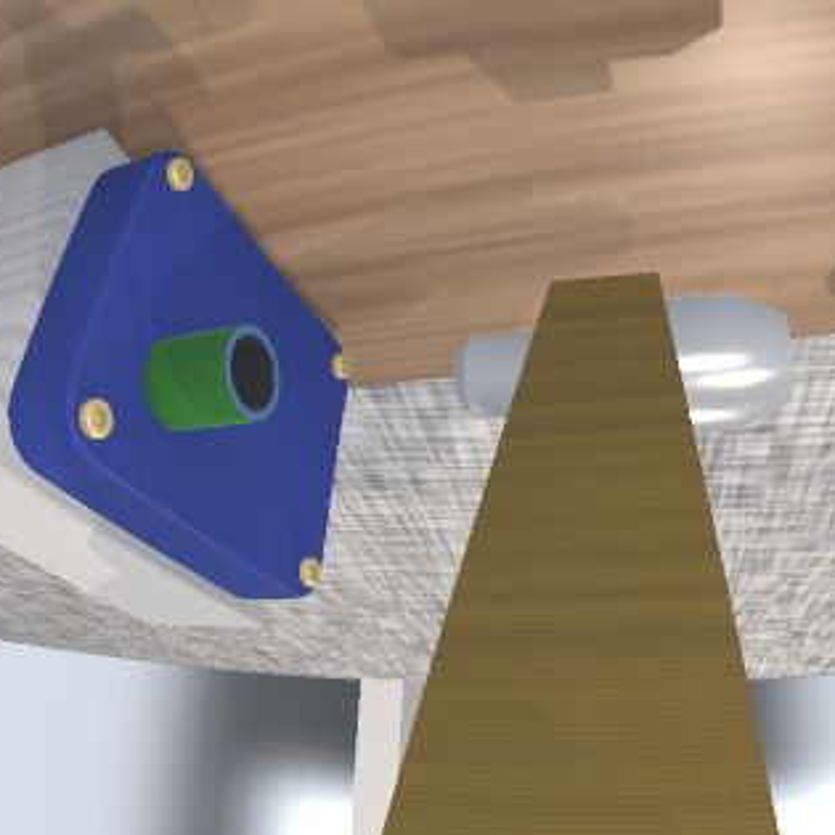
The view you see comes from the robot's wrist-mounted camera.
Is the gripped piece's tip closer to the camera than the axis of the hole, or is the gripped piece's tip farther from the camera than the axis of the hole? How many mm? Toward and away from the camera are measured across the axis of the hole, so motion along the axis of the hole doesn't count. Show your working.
Tip at [462, 378], hole at [253, 372]
Gap along the axis ≈ 30.0 mm
Pushed straight in, it lands at [275, 403]
Its miss has a component of 18.0 px farther from the camera
Scale that way ≈ 3.71 px/mm
Offset = 18.0 / 3.71 = 4.9 mm
Answer: 4.9 mm farther

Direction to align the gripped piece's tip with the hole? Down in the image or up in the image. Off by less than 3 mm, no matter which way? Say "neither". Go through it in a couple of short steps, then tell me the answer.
Tip at [462, 378], hole at [253, 372]
Gap along the axis ≈ 30.0 mm
Pushed straight in, it lands at [275, 403]
Its miss has a component of 34.0 px down in the image
Scale that way ≈ 6.95 px/mm
Offset = 34.0 / 6.95 = 4.9 mm
Answer: Up

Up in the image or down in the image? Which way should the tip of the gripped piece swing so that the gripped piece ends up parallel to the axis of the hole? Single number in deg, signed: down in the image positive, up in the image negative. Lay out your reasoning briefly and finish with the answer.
Tip at [462, 378]
30 mm back along its center line: [687, 365]
If it were straight, that would be at [684, 348]
The difference has a component of 17.5 px down in the image
At about 7.78 px/mm, that's 17.5 / 7.78 = 2.2 mm
Its rear end leans asin(2.2 / 30) = 4° that way, so its tip points up in the image
Answer: 4

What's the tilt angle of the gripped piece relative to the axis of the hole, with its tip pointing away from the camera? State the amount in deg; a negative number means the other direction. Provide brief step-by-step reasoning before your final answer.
If it were straight, the gripped piece would be seen about 69° from end-on
It's seen about 75° from end-on
Its rear end leans 75 - 69 = 6° farther from the camera, so its tip points closer to the camera
Answer: -6
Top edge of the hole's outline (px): [248, 333]
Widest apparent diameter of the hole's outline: 80 px
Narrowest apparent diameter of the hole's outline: 43 px
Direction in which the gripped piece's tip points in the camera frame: [-0.99, 0.06, 0.09]
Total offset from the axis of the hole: 6.9 mm
